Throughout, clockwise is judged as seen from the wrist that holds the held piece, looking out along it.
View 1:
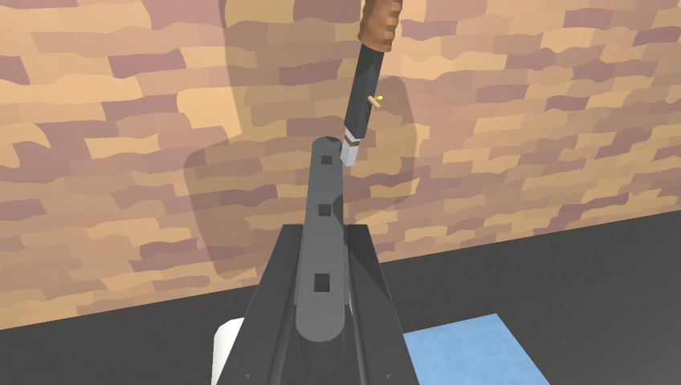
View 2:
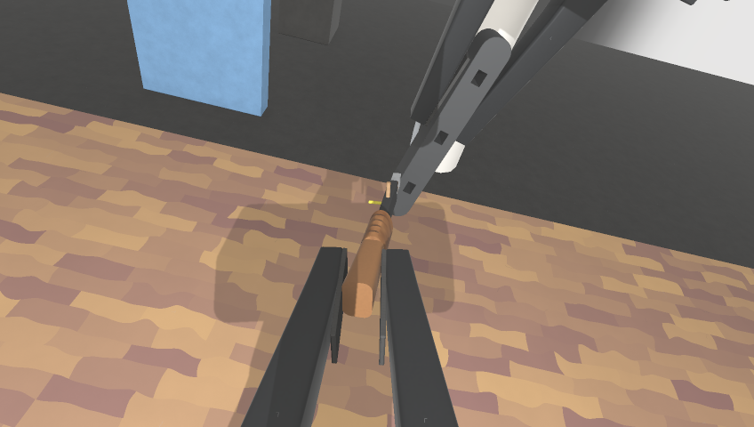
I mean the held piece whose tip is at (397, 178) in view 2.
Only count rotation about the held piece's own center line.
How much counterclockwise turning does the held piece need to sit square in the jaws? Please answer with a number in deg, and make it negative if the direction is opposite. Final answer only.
0
